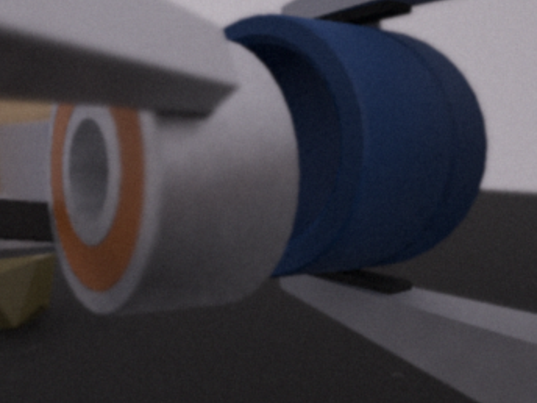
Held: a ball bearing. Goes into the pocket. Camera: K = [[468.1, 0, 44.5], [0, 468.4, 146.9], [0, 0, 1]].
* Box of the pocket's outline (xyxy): [177, 42, 333, 249]
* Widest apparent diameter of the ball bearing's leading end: 265 px
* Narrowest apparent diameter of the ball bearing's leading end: 164 px
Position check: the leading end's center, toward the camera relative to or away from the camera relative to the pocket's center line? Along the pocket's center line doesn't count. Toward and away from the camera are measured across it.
Toward
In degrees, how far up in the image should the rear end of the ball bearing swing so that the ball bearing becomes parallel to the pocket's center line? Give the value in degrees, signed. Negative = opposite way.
0
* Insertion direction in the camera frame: [0.94, 0.01, 0.35]
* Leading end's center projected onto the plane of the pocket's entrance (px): [296, 168]
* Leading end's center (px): [194, 169]
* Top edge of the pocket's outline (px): [239, 44]
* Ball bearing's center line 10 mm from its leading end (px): [118, 169]
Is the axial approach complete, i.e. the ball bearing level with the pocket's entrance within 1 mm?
No
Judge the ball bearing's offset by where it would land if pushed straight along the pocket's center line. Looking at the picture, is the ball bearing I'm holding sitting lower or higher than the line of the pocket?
lower
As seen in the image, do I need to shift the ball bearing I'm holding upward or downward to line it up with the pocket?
upward
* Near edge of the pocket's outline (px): [333, 143]
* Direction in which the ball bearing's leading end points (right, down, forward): [0.96, 0.01, 0.29]
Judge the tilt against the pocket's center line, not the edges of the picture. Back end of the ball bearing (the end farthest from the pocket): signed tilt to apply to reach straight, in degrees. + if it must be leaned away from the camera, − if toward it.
-3°
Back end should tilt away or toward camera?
toward
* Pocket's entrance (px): [239, 145]
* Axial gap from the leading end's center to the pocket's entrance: 16.3 mm
